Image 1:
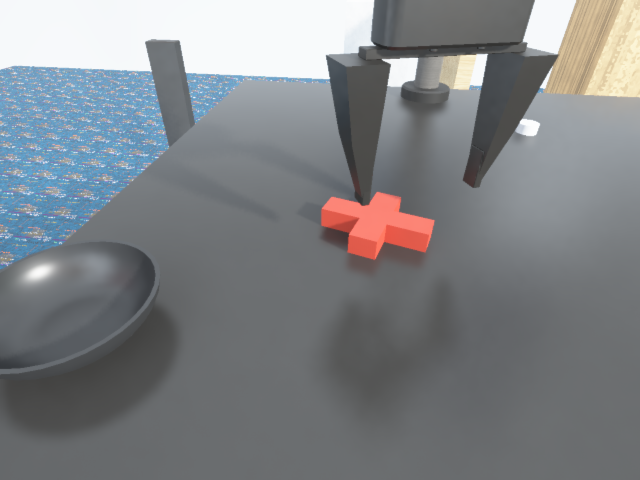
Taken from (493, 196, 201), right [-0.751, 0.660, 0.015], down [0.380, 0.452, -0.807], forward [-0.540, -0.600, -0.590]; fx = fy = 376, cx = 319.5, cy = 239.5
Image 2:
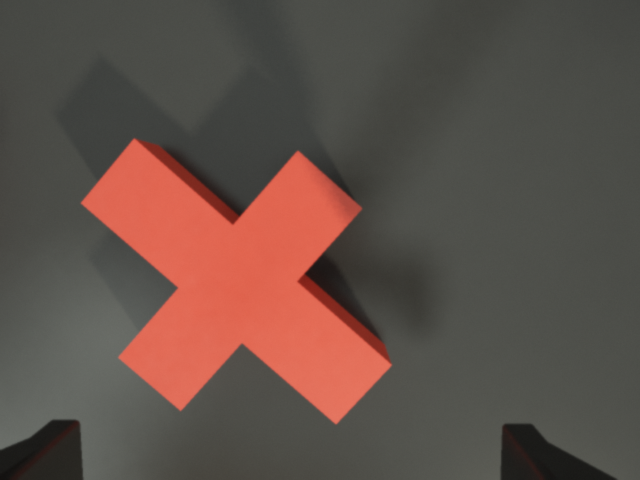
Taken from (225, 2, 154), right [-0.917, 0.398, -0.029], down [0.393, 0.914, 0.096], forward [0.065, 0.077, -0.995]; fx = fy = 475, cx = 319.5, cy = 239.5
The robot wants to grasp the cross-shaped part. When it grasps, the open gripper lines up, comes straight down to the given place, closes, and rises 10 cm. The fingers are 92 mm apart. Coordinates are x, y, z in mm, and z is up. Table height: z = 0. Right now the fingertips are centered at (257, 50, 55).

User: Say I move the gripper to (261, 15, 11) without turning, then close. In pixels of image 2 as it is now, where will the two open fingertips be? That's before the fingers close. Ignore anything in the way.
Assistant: (96, 280) and (393, 280)

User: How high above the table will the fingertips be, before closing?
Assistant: 11 mm

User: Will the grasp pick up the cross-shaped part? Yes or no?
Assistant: Yes
